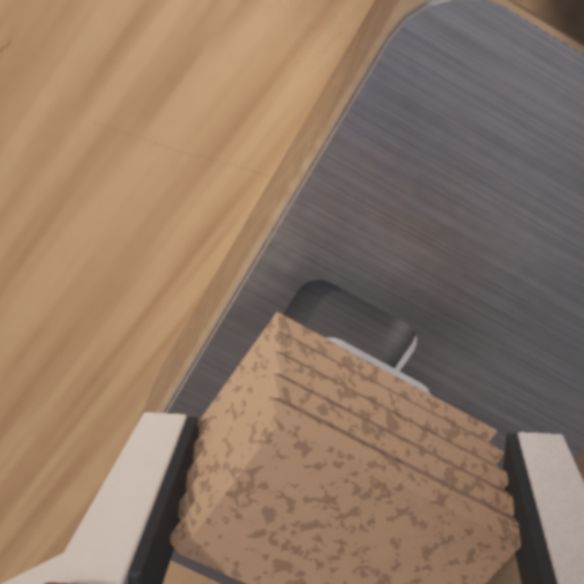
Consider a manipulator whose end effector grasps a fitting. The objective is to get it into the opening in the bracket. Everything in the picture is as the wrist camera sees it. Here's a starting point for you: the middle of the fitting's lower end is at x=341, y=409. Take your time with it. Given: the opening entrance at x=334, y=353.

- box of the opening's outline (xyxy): [245, 271, 425, 430]
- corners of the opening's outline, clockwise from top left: x=309, y=271, x=425, y=333, x=358, y=430, x=245, y=372
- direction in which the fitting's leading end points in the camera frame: [-0.03, -0.36, 0.93]
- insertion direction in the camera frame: [0.04, -0.32, 0.95]
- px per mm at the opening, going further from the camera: 4.4
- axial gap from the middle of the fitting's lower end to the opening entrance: 17.1 mm
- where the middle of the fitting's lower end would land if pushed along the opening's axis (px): x=343, y=358
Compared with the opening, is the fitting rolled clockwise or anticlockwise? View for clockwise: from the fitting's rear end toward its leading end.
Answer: clockwise
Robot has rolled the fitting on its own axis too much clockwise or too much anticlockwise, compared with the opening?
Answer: clockwise
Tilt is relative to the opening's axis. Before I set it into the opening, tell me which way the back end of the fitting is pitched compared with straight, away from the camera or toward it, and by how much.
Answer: Away from the camera by 3°
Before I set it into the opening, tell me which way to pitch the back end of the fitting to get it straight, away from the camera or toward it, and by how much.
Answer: Toward the camera by 3°
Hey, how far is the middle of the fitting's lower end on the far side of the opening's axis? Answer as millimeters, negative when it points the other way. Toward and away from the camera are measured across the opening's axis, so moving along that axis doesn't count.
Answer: 1.1
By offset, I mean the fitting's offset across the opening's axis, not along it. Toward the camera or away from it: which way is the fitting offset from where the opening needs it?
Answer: Away
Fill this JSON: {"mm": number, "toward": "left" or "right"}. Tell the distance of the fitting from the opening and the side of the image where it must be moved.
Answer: {"mm": 1.9, "toward": "left"}
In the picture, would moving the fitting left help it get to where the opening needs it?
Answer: Yes
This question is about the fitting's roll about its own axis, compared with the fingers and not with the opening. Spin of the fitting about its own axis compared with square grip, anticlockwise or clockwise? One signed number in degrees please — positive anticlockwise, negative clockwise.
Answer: -32
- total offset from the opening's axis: 2.2 mm
